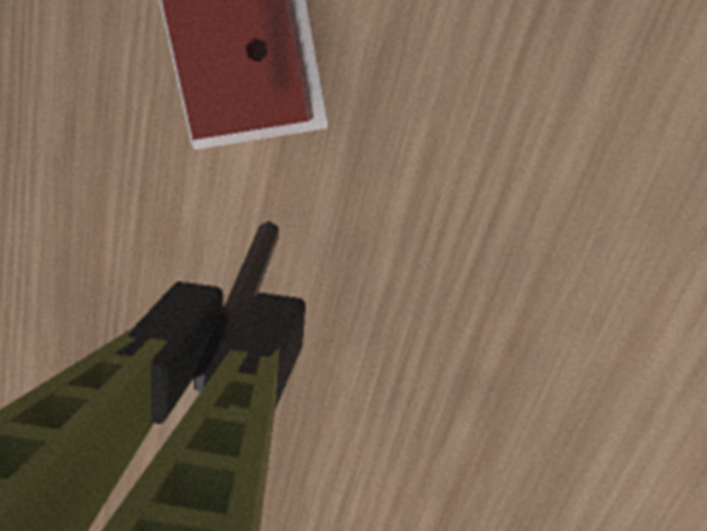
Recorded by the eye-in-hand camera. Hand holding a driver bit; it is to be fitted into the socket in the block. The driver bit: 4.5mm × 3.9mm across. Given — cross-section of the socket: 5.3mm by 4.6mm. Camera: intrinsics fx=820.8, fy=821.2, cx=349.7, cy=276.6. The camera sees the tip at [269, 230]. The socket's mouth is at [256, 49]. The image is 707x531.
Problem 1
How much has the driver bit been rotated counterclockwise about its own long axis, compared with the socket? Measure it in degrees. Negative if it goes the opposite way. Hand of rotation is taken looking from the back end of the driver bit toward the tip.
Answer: -16
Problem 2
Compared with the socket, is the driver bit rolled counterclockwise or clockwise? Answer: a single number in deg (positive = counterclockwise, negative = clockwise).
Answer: -16
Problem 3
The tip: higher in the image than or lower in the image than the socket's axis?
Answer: Lower
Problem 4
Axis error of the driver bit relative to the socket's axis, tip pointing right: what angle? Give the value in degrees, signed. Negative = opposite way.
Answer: -3
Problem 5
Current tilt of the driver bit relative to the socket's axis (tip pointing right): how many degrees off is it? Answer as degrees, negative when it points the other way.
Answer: -3
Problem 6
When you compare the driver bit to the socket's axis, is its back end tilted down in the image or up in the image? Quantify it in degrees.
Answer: Down, 10 degrees
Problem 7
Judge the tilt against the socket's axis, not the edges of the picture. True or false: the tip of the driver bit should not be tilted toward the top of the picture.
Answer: True
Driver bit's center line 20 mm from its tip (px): [250, 277]
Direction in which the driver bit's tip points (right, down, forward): [0.08, -0.46, 0.88]
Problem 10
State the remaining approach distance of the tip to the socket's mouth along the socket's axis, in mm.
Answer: Unclear when looking along the axis: roughly 17 to 37 mm. A side view would help.
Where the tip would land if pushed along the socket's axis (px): [296, 202]
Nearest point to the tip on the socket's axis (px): [221, 53]
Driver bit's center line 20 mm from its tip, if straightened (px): [242, 258]
